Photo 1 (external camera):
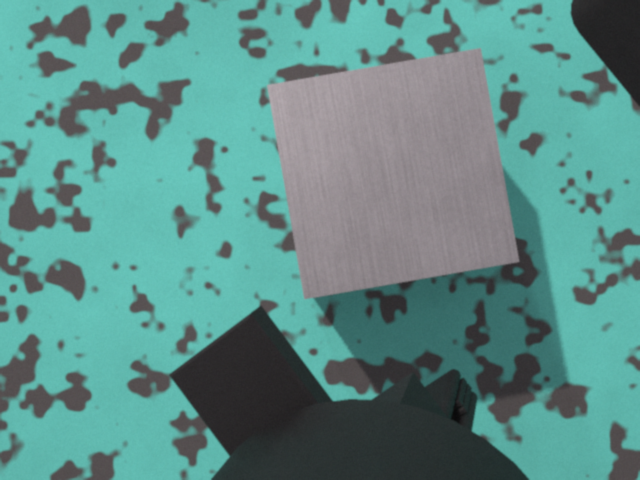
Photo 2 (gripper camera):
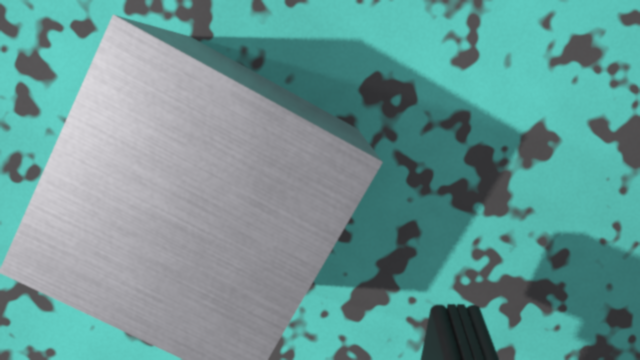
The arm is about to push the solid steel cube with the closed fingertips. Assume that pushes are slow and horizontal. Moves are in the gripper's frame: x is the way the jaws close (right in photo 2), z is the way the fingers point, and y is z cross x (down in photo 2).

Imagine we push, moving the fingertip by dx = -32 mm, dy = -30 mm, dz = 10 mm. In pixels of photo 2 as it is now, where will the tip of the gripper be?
[293, 187]

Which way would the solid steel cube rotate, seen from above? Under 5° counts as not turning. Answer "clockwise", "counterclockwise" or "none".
counterclockwise

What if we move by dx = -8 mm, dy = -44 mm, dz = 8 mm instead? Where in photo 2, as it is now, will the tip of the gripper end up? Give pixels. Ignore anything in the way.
[433, 126]

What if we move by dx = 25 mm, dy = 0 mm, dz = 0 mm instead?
[568, 344]
